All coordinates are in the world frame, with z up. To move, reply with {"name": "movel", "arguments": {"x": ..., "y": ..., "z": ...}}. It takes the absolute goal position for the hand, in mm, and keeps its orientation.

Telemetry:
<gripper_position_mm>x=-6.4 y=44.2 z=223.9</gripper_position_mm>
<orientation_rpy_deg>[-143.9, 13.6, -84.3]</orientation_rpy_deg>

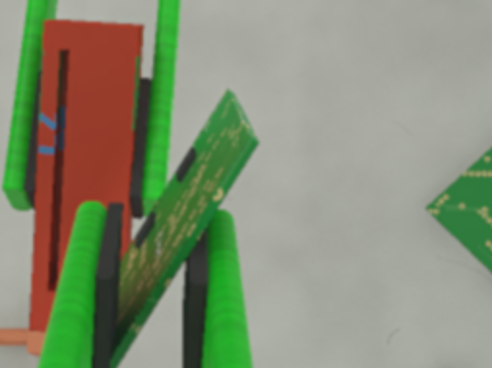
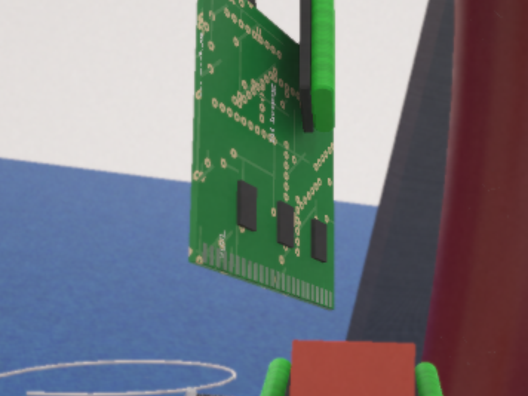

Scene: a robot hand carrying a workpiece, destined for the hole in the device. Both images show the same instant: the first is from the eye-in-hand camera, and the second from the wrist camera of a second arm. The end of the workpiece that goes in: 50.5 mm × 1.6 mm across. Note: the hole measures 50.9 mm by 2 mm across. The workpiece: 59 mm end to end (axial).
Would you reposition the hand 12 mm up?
{"name": "movel", "arguments": {"x": -6.4, "y": 44.2, "z": 235.9}}
